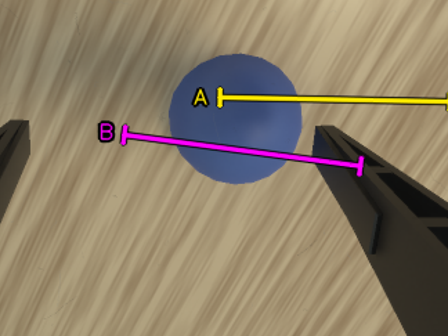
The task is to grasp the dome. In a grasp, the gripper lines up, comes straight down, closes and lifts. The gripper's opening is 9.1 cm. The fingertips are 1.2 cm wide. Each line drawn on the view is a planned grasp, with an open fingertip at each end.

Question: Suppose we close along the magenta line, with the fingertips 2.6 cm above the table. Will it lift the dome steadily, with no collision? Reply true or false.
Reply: false
